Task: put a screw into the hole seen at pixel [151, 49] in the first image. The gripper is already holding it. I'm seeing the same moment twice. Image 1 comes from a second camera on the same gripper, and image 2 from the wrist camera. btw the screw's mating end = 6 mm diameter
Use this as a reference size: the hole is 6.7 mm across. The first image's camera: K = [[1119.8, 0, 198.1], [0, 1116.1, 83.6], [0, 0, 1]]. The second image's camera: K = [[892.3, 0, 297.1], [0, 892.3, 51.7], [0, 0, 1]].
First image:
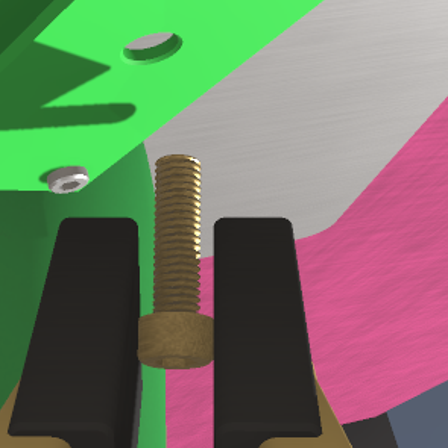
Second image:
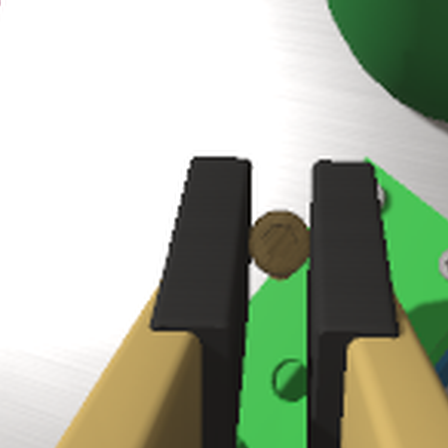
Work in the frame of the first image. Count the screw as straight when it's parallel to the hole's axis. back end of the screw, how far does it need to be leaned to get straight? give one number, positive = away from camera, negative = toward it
+2°

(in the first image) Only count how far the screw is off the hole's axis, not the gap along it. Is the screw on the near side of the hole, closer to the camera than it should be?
No

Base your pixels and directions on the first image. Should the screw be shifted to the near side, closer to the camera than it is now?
Yes

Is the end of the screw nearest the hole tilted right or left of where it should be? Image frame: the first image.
right

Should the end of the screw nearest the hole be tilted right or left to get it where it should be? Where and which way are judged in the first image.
left
